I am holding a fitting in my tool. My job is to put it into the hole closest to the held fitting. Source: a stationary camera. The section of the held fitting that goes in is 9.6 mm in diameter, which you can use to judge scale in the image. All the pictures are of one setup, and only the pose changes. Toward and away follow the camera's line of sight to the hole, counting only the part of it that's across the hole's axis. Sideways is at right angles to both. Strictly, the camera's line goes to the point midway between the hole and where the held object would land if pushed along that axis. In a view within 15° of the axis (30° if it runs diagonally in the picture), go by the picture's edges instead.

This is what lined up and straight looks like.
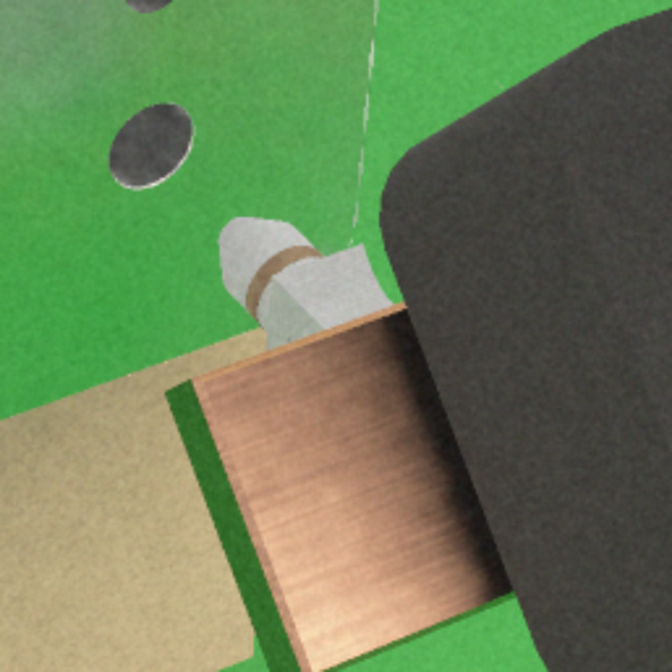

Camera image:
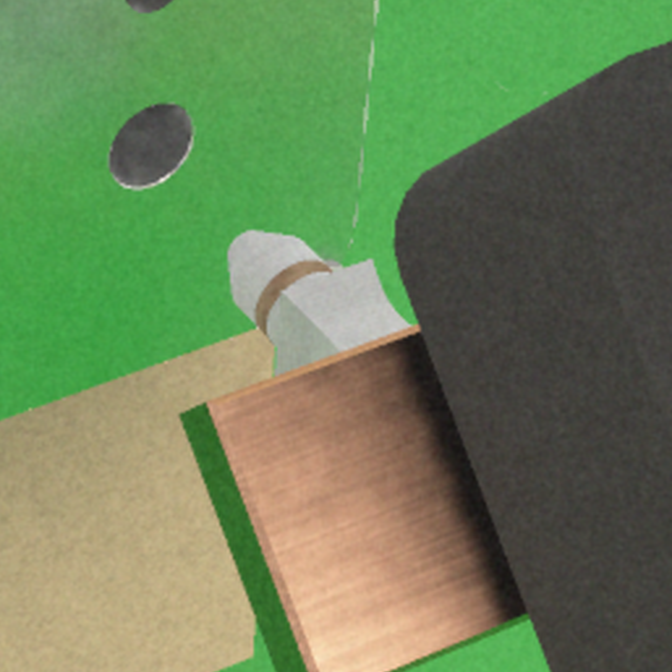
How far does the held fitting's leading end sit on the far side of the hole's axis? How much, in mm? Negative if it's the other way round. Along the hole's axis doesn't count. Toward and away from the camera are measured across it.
1.5
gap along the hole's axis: 19.6 mm

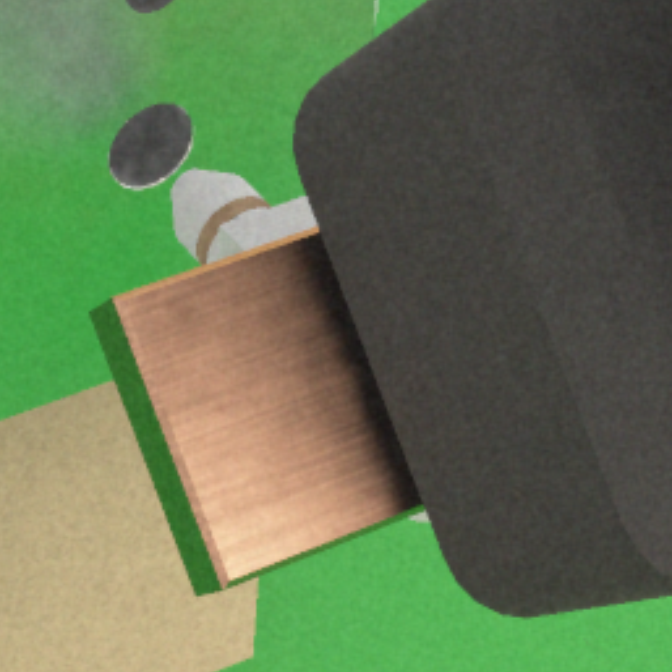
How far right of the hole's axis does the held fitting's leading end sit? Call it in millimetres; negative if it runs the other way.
-0.1
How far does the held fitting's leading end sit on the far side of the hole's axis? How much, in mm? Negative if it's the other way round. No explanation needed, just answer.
-0.4
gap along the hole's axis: 8.9 mm

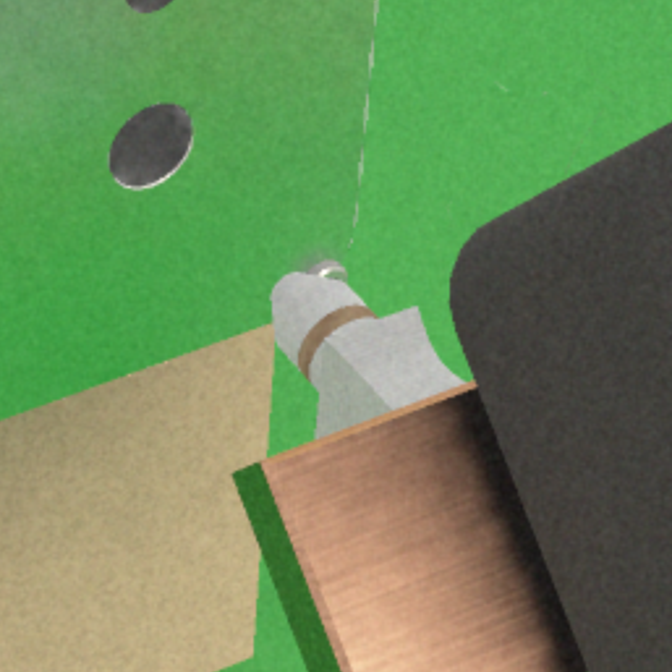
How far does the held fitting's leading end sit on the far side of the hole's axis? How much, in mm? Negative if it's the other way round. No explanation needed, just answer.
4.0
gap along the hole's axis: 25.9 mm

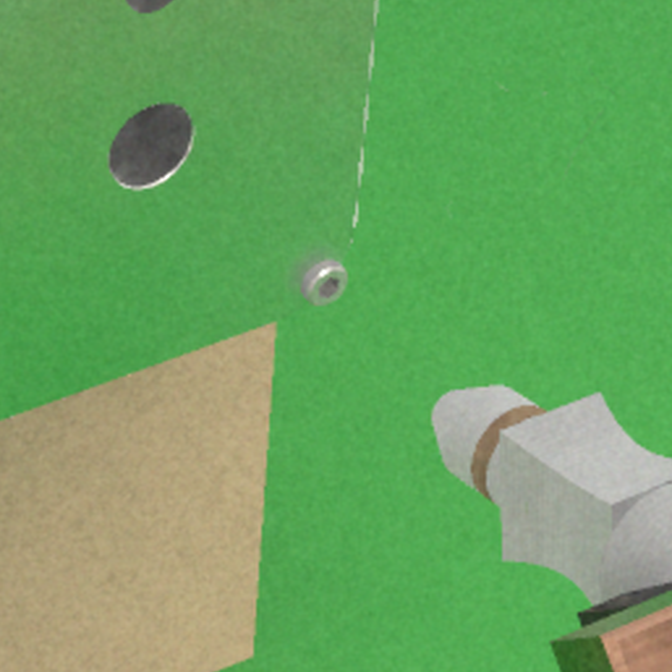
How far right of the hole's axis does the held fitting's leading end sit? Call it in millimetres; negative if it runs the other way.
2.9
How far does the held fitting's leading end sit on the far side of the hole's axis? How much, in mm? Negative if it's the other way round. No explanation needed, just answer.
-2.5
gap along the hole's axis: 56.6 mm

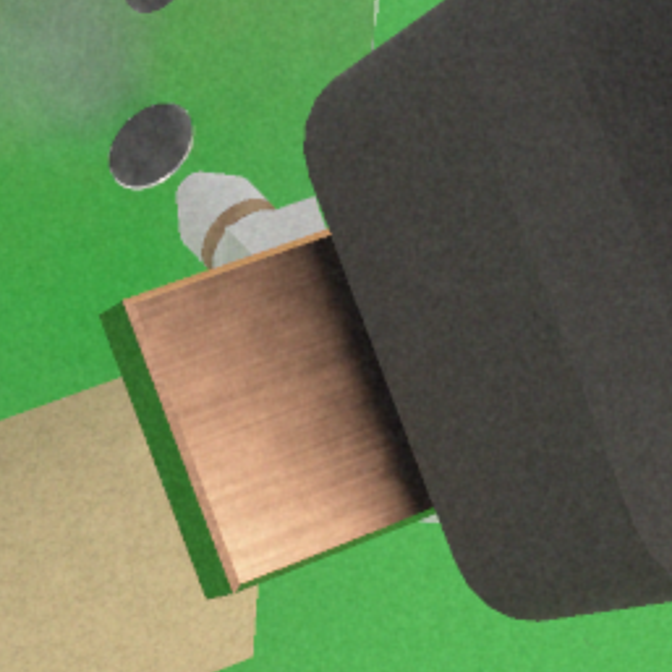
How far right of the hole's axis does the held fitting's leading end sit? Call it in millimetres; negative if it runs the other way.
0.1
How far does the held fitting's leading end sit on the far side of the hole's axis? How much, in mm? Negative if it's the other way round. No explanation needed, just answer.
-0.1
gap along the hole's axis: 9.4 mm
